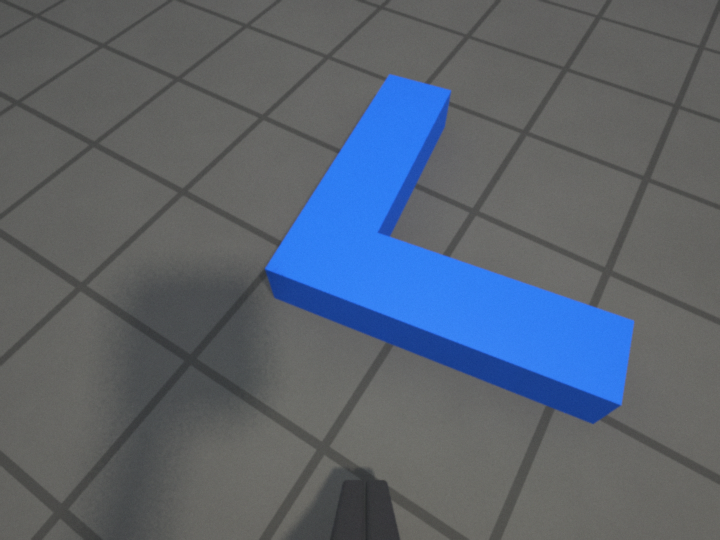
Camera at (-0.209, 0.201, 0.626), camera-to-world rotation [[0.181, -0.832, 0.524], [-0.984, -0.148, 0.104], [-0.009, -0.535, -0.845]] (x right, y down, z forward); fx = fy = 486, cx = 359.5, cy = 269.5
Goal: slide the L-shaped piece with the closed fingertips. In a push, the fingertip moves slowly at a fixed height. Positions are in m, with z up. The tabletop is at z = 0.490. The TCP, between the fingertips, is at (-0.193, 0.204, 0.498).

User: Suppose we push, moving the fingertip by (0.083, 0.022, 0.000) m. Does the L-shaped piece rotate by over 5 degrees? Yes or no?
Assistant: Yes

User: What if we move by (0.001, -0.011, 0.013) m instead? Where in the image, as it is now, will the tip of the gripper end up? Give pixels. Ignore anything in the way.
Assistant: (415, 491)
